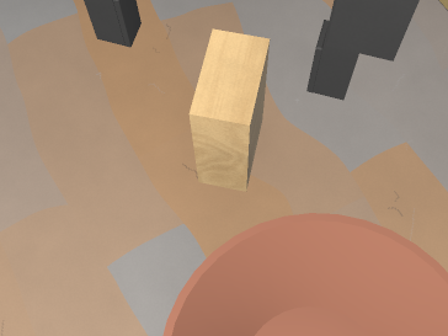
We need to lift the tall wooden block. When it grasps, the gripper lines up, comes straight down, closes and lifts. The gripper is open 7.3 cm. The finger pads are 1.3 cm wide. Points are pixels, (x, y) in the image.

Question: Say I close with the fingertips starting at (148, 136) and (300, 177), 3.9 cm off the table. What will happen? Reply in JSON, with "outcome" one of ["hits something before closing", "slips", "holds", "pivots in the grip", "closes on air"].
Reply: {"outcome": "holds"}
